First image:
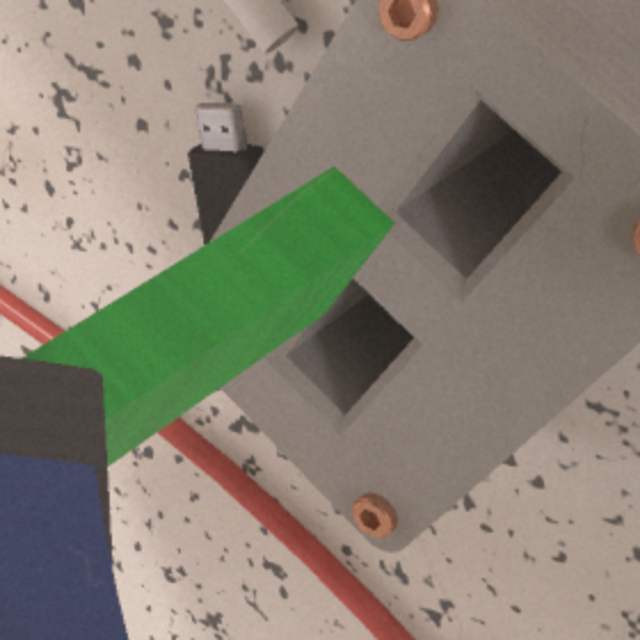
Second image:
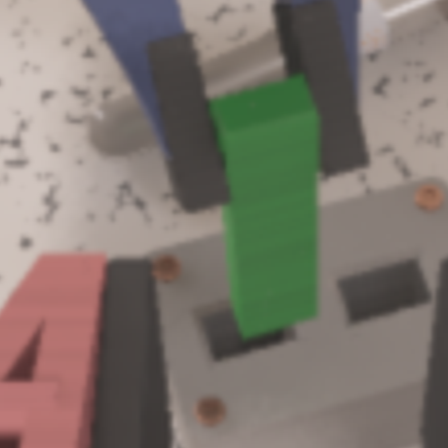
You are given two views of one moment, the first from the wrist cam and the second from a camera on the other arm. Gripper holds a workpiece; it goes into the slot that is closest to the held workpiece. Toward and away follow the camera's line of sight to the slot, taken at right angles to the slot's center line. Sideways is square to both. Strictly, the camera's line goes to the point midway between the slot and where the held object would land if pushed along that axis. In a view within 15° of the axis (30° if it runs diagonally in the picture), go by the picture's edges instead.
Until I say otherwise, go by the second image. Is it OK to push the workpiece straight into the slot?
No. Shift the workpiece 5.4 mm left and 4.2 mm away from the camera. Then slide it straight in.
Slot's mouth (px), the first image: (465, 198)
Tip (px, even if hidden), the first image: (333, 239)
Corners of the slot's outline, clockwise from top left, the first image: (472, 104), (554, 177), (459, 285), (387, 217)
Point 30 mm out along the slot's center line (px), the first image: (289, 321)
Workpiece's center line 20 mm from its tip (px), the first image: (210, 321)
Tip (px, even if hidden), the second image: (275, 311)
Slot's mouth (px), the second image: (248, 324)
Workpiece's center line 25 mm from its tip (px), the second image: (271, 248)
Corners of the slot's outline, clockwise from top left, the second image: (199, 313), (282, 290), (298, 336), (213, 359)
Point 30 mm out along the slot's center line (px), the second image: (244, 251)
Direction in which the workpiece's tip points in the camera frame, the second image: [0.02, 0.51, 0.86]
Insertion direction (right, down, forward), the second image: [0.01, 0.51, 0.86]
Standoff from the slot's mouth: 13.5 mm
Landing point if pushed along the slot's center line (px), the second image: (276, 342)
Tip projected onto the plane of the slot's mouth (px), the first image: (408, 190)
